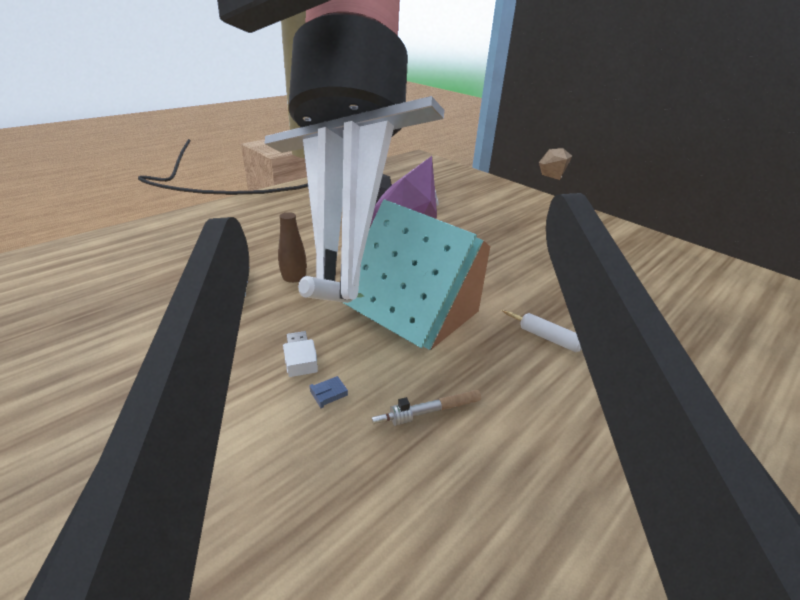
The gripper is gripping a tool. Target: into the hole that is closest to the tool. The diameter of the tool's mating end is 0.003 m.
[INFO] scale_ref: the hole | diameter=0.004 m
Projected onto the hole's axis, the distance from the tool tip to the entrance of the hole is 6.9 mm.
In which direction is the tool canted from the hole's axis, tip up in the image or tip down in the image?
Up
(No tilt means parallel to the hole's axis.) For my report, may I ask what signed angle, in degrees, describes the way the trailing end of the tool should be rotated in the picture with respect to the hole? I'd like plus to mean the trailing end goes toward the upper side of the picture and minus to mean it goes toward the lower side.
+5.3°
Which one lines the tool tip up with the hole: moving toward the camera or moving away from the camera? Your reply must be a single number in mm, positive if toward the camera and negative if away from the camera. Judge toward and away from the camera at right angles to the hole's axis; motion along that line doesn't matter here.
2
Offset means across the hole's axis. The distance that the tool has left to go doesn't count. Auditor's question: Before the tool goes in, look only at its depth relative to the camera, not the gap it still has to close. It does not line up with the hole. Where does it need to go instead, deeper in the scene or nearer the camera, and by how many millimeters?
Nearer the camera, 2 mm
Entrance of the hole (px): [372, 299]
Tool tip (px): [364, 296]
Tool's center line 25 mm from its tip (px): [340, 292]
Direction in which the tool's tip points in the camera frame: [0.49, 0.08, 0.86]
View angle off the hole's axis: 34.2°
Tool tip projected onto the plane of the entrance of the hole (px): [370, 298]
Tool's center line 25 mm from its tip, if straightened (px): [341, 288]
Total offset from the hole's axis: 3 mm
